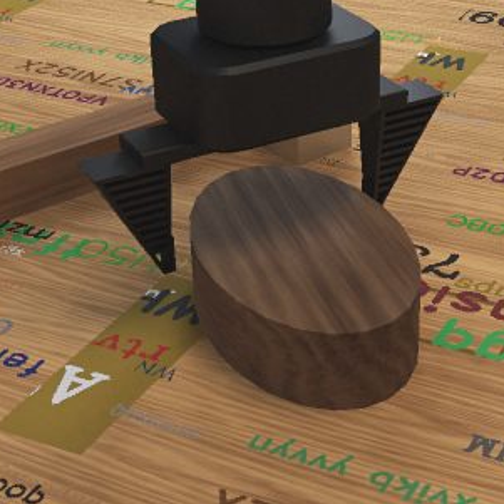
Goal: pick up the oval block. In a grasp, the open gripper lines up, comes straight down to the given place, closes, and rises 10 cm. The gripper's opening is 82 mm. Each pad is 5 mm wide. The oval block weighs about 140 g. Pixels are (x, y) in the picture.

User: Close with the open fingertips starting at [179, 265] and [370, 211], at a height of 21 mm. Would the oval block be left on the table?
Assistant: No.
